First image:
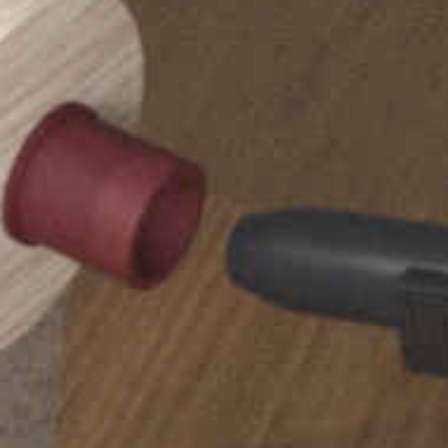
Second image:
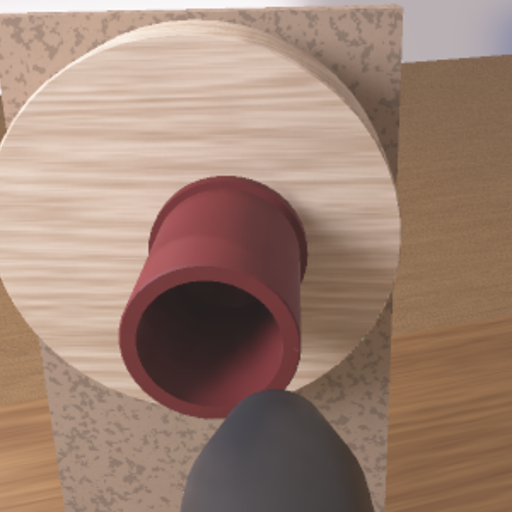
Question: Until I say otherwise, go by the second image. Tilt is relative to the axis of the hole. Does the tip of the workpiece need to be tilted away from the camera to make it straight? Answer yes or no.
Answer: no

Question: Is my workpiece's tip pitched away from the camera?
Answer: Yes.

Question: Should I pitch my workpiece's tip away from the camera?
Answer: No.

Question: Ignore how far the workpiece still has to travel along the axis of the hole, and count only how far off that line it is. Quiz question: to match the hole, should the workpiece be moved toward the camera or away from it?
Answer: Toward it

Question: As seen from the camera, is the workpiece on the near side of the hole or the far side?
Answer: far

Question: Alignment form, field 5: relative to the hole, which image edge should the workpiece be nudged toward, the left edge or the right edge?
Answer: Left edge

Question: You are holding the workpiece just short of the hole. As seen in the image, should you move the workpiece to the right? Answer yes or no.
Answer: No

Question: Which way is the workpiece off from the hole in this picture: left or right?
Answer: right
